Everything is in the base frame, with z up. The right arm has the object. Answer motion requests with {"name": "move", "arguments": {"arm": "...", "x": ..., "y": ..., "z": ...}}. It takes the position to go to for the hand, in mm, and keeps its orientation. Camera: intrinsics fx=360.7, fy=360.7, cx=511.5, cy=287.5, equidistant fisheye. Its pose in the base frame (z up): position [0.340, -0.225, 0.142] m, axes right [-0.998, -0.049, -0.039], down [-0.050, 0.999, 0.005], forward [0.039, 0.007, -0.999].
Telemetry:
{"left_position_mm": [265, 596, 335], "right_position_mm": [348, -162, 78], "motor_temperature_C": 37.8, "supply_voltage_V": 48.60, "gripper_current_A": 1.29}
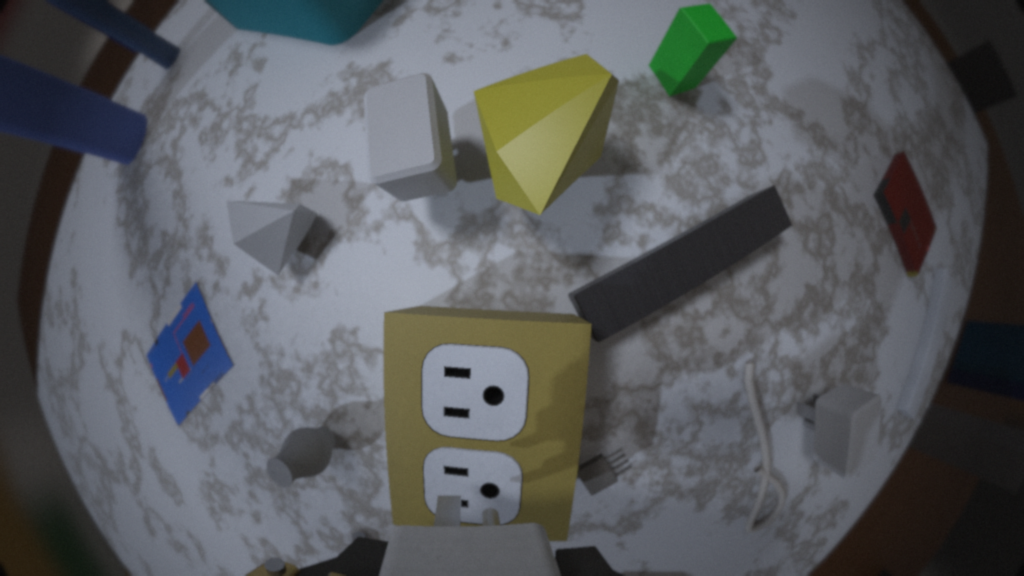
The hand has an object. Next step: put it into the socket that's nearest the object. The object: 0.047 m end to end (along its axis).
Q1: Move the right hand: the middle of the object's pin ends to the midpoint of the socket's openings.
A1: {"name": "move", "arguments": {"arm": "right", "x": 350, "y": -160, "z": 61}}
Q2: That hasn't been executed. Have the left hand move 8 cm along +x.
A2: {"name": "move", "arguments": {"arm": "left", "x": 345, "y": 596, "z": 335}}
